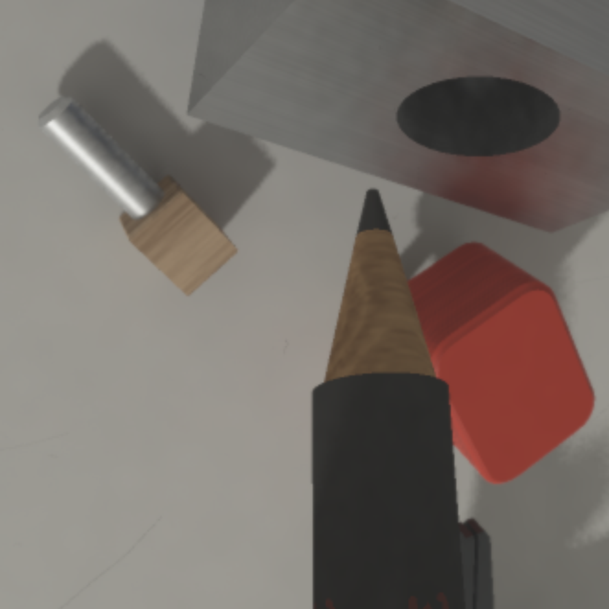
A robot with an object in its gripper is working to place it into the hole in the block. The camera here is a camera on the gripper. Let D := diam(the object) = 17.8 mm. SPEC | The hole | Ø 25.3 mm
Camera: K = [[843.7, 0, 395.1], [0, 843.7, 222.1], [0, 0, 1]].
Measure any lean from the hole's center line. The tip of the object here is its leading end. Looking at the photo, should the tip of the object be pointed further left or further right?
It should be pointed further right.

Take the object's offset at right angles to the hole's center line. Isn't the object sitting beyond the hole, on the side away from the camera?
No

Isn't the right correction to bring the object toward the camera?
No

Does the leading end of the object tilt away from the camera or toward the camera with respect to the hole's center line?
away

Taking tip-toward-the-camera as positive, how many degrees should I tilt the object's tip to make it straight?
3 degrees
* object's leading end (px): (372, 191)
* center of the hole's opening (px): (477, 119)
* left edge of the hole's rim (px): (396, 117)
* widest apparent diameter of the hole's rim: 163 px
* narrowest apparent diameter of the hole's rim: 80 px
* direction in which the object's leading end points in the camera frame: [-0.05, -0.90, 0.42]
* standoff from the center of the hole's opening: 14.6 mm
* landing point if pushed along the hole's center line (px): (378, 102)
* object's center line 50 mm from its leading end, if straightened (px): (348, 564)
